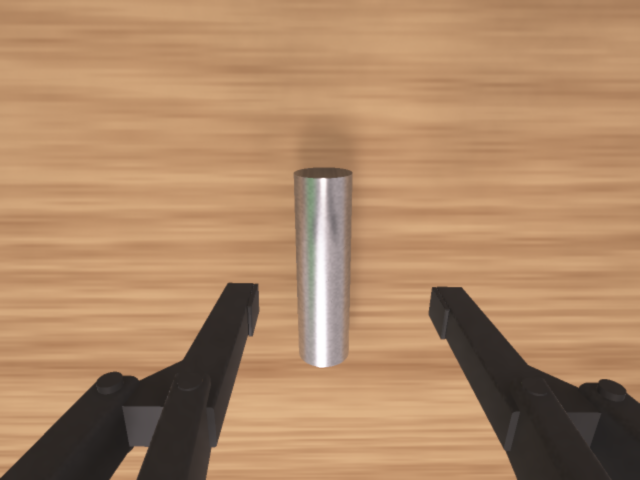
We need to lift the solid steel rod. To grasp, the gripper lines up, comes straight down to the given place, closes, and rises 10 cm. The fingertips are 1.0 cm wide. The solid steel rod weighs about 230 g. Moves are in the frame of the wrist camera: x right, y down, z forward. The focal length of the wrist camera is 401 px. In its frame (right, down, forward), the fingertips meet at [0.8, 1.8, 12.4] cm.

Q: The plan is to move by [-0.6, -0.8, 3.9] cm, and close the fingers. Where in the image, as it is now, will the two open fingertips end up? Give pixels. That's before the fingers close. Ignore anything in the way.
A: [258, 264] and [388, 266]

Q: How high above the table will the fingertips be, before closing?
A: 0.9 cm

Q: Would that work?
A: Yes.

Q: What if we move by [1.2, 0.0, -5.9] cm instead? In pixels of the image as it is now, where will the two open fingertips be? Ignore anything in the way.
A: [278, 348] and [599, 354]

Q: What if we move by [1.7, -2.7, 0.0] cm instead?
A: [315, 209] and [485, 212]

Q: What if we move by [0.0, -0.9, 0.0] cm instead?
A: [260, 267] and [430, 270]
